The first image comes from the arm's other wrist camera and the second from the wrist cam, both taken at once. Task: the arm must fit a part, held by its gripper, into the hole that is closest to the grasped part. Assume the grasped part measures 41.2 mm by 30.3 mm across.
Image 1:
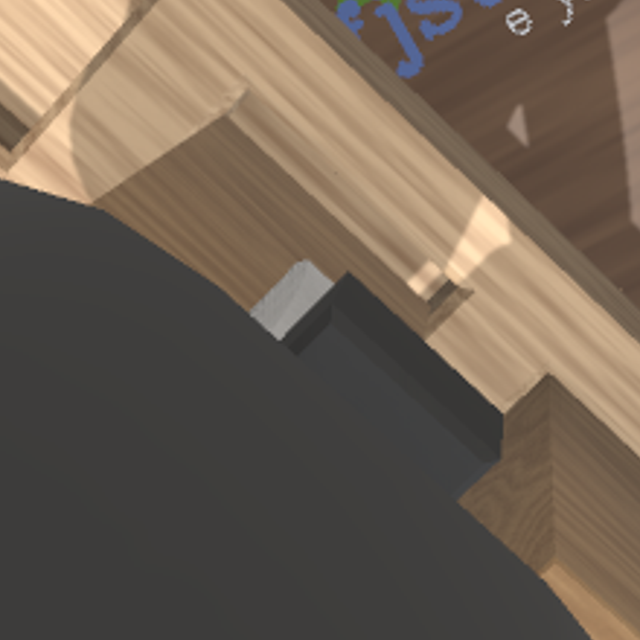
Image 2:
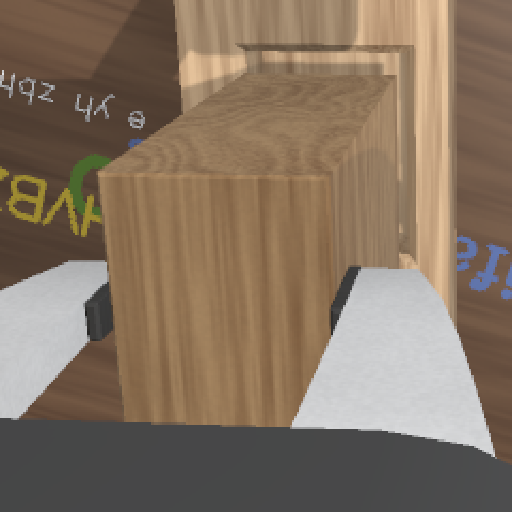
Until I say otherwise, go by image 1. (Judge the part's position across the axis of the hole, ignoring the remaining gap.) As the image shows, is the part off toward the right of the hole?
No
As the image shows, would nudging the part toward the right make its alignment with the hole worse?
No
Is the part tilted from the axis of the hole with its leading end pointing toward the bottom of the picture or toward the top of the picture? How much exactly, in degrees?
0°
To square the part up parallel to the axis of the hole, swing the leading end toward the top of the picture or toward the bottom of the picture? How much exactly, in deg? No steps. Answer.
0°
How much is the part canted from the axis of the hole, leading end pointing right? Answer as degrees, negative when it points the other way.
0
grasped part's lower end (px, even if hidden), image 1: (261,281)
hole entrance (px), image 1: (280,267)
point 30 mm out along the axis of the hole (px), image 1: (238,328)
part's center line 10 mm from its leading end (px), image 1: (247,301)
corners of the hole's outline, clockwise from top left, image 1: (244,90), (457,290), (313,432), (103,244)
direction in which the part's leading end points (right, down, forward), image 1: [0.05, -0.27, 0.96]
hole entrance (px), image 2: (327,157)
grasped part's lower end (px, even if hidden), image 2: (324,172)
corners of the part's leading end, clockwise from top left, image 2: (247,74), (394,76), (397,266), (258,263)
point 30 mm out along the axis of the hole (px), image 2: (295,202)
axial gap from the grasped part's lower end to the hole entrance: 8 mm
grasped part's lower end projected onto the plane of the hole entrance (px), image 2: (331,162)
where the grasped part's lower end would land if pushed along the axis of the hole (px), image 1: (272,266)
